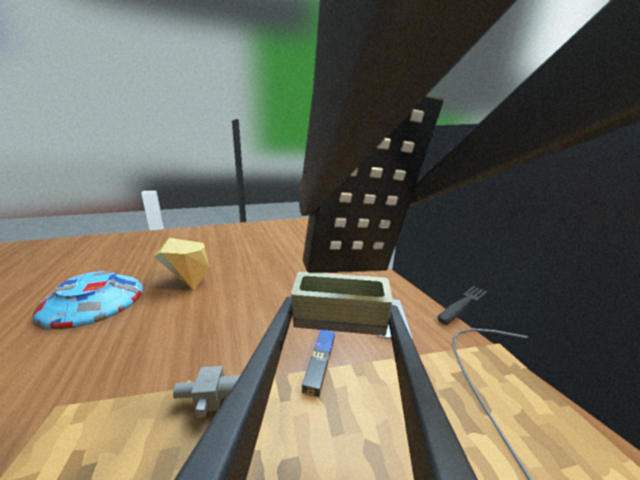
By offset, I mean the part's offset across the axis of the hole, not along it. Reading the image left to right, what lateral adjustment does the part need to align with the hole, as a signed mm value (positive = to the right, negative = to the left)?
-1.5 mm
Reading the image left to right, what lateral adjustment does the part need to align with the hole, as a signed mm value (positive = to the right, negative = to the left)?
-1.5 mm
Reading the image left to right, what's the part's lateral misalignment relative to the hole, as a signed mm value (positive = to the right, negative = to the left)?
+1.5 mm
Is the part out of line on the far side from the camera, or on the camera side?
On the camera side, 3.0 mm.
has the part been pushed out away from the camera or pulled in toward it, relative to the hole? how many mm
pulled in toward the camera, 3.0 mm
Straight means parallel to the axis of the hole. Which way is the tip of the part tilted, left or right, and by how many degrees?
Left, 8 degrees
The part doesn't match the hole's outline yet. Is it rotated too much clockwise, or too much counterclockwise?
It's rotated too much counterclockwise.
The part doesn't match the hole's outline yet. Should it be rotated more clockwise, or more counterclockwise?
It should be rotated more clockwise.
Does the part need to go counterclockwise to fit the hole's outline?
No
